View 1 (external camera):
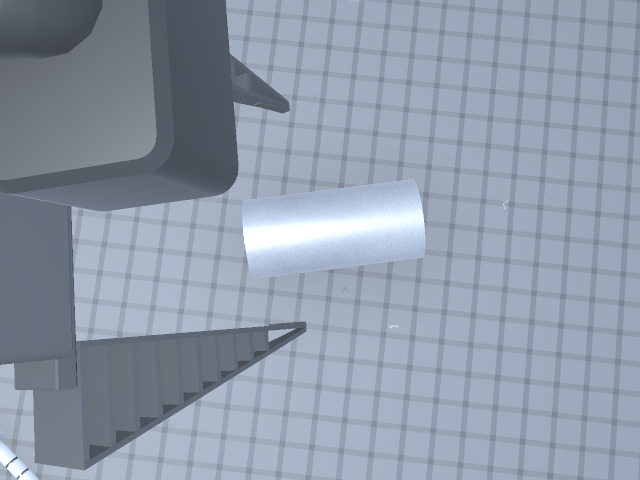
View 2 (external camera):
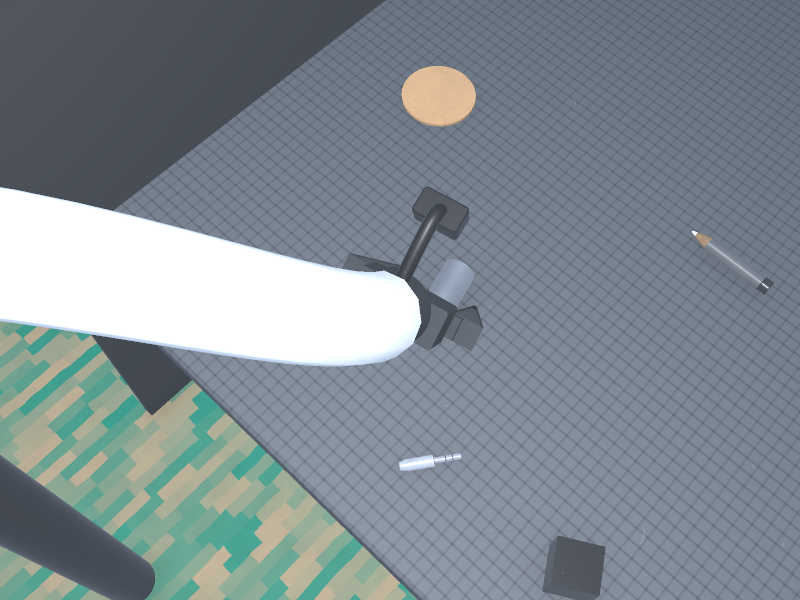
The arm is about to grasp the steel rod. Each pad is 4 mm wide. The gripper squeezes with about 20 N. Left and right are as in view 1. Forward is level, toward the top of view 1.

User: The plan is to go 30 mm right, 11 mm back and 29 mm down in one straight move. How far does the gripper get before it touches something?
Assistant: All the way
